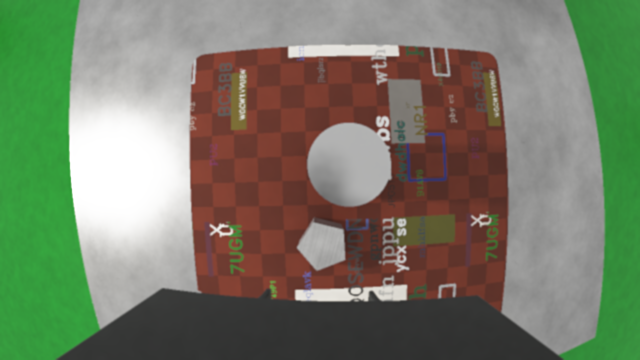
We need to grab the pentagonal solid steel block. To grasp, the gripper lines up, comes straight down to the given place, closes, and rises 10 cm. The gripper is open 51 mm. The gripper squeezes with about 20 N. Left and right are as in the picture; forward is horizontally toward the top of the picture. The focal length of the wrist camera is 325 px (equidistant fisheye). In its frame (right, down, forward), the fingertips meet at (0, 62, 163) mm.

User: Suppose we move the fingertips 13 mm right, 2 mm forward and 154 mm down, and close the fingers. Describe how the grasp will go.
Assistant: A finger hits the pentagonal solid steel block on the way in.
